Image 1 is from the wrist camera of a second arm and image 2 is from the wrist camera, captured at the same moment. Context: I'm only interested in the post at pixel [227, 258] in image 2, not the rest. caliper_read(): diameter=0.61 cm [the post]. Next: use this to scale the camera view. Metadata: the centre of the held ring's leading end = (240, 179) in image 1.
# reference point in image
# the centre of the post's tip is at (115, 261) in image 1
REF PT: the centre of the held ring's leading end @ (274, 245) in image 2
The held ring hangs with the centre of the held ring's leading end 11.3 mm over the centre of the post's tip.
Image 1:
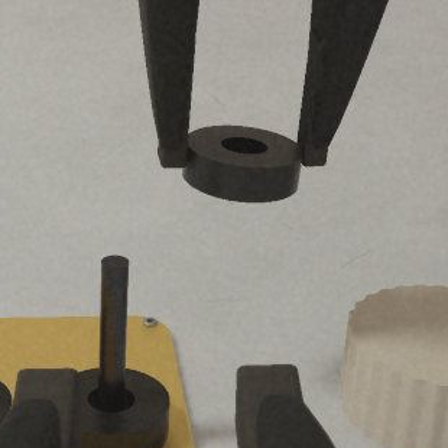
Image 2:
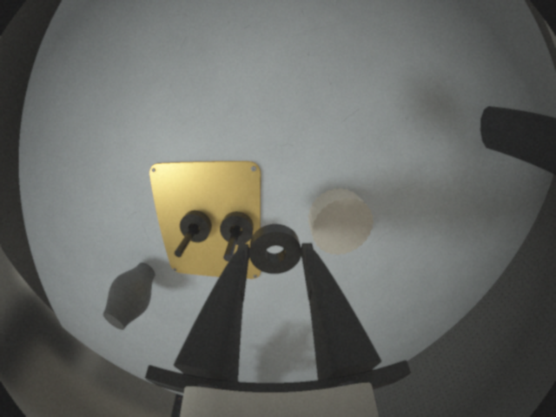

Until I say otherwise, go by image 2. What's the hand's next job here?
Tilt the held ring's tail end 3° left, pivoting on its leading end. Move the held ring 27 mm left and 24 mm away from the camera. Then guide it straight on.
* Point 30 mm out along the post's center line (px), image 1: (119, 133)
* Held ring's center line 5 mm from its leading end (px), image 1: (242, 160)
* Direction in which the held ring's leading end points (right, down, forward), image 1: [-0.09, 0.92, 0.37]
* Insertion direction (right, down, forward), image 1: [-0.05, 0.93, 0.38]
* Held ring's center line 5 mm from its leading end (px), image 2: (275, 250)
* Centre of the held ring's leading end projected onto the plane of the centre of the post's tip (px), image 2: (274, 234)
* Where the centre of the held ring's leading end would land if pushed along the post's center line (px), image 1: (236, 223)
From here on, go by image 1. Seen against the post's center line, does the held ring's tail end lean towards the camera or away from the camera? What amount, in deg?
0°
